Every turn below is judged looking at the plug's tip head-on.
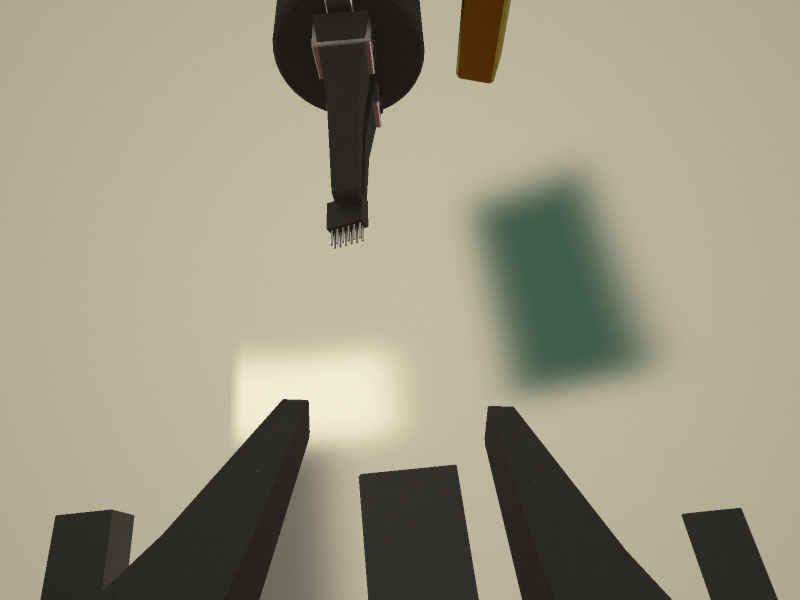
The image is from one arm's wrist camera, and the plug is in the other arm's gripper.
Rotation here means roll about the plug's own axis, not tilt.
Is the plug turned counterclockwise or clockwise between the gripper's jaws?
Counterclockwise

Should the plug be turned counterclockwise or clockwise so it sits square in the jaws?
Clockwise
